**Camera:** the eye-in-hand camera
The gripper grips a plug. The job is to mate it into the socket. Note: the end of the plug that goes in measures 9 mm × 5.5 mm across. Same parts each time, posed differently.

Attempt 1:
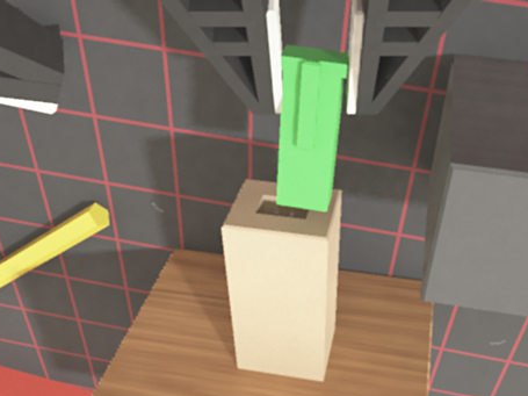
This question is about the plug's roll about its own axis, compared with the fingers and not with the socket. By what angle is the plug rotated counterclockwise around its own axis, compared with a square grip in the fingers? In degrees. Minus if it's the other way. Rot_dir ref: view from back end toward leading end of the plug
-9
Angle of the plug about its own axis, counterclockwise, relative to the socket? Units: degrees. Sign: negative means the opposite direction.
+1
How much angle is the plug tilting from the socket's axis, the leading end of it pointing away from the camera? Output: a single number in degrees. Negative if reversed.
-5
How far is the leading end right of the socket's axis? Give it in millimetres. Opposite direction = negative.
+4
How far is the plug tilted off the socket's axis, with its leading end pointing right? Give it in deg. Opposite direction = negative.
-4
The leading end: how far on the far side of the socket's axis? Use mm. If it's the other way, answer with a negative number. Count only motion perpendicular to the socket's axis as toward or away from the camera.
-3
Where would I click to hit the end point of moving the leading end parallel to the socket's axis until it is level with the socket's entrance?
[304, 215]
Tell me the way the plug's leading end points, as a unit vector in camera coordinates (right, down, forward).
[-0.08, 0.80, 0.60]

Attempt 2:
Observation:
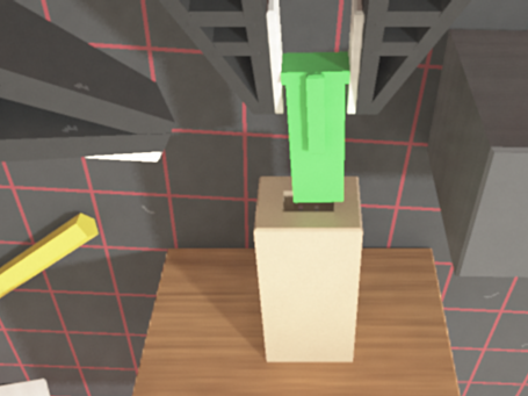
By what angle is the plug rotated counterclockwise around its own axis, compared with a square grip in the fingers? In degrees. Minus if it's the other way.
0
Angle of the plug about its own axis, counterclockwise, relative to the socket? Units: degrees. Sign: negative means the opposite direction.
0
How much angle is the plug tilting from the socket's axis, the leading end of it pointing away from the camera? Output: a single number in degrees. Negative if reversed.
+2
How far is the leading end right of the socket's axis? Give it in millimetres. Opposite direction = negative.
+2
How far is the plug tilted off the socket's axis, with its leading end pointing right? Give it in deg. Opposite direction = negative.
+1
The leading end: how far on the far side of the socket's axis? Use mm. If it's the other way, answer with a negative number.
0
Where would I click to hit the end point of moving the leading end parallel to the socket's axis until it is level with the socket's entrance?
[318, 201]
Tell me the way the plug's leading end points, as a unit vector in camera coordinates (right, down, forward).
[0.02, 0.67, 0.74]

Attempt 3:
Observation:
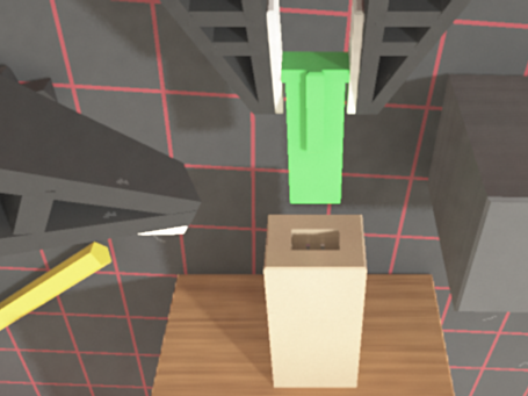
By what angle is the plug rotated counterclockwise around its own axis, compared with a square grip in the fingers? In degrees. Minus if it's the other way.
0
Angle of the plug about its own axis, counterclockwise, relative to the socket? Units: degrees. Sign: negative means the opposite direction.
0
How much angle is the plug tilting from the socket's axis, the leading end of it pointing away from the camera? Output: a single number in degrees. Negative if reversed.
0
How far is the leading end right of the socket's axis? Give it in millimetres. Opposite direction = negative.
0
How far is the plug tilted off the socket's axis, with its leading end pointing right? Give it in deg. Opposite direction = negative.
0
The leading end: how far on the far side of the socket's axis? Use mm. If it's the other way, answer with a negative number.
0
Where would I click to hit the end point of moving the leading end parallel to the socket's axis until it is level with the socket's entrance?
[315, 239]
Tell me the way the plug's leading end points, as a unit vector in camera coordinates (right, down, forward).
[0.00, 0.70, 0.72]

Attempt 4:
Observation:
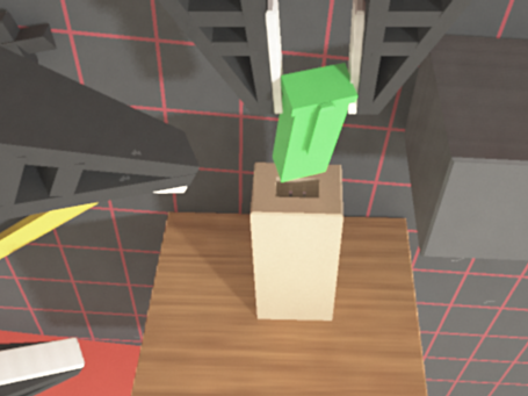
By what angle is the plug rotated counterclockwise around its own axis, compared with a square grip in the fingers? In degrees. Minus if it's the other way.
+19
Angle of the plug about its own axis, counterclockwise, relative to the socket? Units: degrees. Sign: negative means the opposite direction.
+21
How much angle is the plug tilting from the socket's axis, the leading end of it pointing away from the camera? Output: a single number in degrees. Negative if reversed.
+20
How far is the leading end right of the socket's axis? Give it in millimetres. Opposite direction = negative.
0
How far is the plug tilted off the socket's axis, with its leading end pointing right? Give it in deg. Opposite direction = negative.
-6
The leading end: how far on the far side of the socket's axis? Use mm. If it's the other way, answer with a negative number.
-7
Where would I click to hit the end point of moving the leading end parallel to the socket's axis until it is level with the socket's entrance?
[297, 211]
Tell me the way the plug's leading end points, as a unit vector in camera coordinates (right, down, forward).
[-0.15, 0.29, 0.94]

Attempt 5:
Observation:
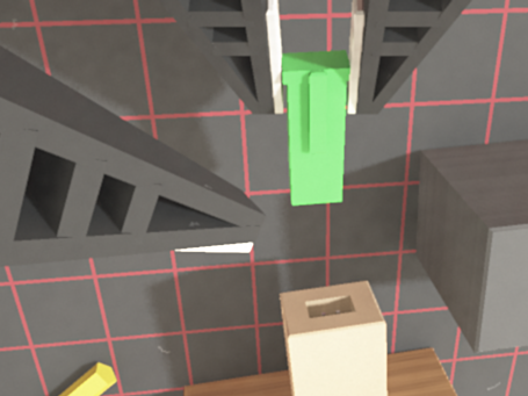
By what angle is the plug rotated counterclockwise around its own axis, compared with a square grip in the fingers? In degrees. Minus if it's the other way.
+7
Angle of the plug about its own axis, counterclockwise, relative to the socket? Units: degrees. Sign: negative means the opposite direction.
-2
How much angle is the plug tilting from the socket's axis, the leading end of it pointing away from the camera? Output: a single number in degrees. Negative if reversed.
+14
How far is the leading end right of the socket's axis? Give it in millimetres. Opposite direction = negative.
-1
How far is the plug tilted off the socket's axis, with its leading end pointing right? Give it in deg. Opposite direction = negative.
-4
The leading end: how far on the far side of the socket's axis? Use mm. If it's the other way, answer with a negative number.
0
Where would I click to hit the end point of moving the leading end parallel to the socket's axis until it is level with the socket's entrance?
[323, 306]
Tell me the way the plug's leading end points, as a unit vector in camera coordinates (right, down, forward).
[0.00, 0.70, 0.72]

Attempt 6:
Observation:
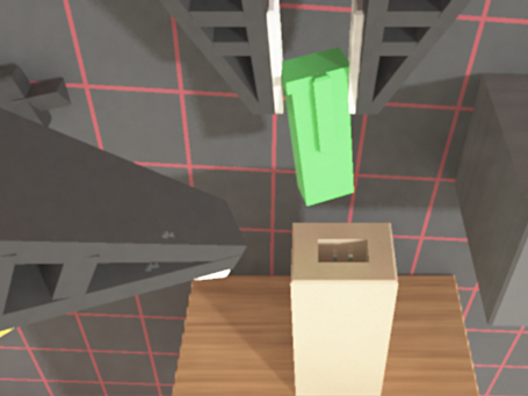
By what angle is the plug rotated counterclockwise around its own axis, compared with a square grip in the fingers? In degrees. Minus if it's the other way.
+18
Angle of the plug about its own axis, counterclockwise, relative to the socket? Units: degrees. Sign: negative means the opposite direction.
+18
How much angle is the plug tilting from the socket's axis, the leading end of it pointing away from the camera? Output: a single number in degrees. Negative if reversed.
+2
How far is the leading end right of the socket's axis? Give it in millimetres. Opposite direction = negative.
-4
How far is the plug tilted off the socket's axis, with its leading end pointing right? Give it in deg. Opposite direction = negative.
+5
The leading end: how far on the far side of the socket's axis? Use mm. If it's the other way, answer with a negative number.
+7
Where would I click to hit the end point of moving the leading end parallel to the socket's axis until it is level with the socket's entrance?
[325, 225]
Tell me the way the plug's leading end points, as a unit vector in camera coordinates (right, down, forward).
[0.08, 0.64, 0.77]

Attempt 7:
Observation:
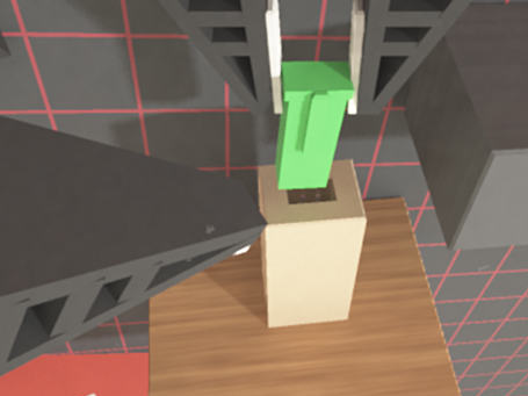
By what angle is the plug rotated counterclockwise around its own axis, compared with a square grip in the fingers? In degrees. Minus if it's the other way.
+8
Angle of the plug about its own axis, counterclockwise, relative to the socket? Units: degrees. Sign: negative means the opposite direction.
0
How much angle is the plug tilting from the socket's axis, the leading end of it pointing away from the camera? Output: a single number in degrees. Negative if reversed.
+6
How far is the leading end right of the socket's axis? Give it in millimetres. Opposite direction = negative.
-2
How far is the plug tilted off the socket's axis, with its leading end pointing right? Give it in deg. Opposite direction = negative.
-5
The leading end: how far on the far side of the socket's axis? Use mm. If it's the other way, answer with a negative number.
0
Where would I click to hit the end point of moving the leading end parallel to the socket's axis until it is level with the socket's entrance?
[299, 191]
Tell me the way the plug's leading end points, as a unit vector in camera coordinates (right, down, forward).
[-0.12, 0.45, 0.89]

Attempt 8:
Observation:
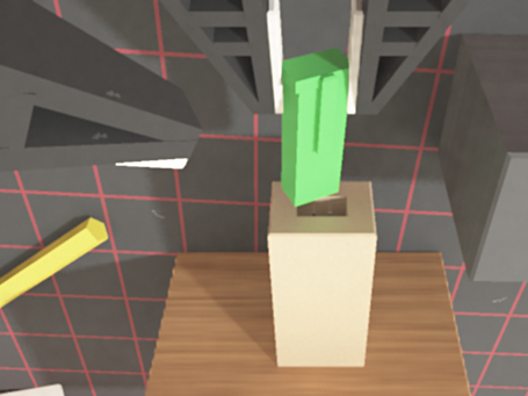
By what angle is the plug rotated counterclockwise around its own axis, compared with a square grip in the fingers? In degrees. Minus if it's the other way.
+29
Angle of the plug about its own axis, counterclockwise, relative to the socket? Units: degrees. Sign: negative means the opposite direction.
+29
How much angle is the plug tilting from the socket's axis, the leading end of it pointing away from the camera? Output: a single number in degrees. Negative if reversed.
+4
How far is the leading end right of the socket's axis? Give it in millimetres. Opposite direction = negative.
-2
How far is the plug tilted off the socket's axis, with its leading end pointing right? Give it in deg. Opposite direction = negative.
-3
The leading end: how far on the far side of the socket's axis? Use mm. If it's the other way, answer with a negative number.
+1
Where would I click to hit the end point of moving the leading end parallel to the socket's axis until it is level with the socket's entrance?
[309, 201]
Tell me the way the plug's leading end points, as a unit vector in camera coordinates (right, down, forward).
[-0.05, 0.64, 0.77]
